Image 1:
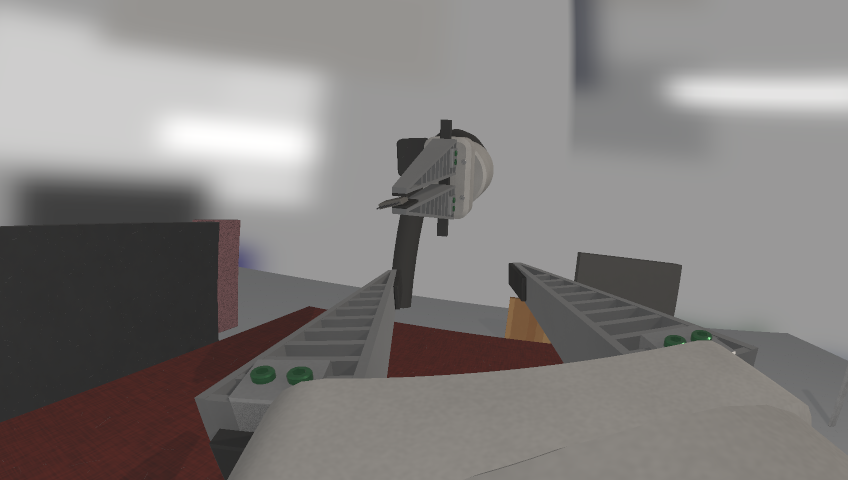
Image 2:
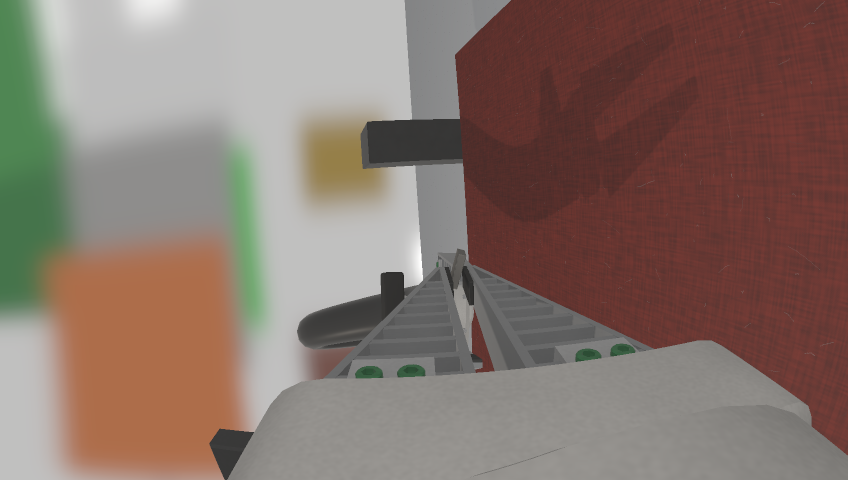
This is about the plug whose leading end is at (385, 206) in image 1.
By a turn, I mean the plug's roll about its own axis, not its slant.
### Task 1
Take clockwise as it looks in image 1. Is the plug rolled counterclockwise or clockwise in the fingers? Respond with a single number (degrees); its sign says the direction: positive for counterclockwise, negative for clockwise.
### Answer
17
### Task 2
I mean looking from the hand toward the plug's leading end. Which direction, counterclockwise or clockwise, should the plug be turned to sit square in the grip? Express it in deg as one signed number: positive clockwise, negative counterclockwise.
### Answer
-17
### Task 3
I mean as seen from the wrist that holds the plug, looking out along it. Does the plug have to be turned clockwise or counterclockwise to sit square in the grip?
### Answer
Counterclockwise
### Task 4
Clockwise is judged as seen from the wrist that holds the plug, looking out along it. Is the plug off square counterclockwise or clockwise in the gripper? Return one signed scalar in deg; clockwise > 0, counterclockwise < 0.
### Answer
17
